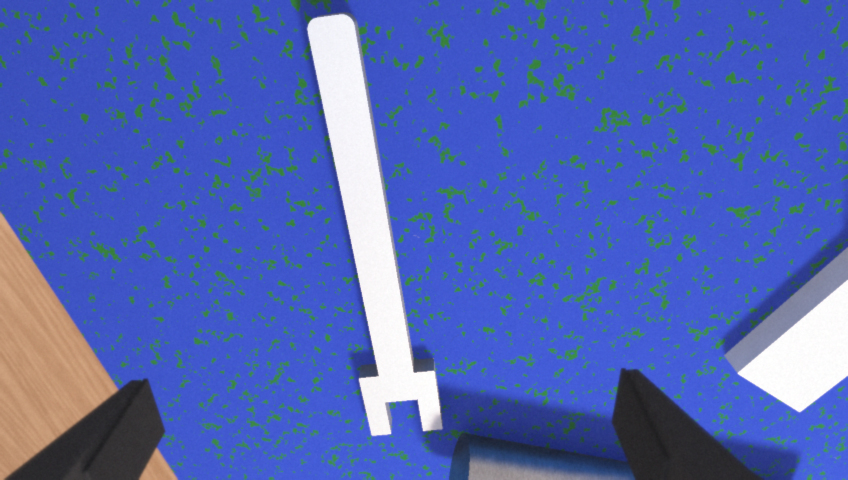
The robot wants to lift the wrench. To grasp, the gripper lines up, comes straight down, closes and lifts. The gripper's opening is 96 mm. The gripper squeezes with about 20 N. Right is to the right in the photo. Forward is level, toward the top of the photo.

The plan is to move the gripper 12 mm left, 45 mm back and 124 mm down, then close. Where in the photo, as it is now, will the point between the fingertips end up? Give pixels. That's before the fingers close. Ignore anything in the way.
[379, 278]

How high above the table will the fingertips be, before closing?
4 mm

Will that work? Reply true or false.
true
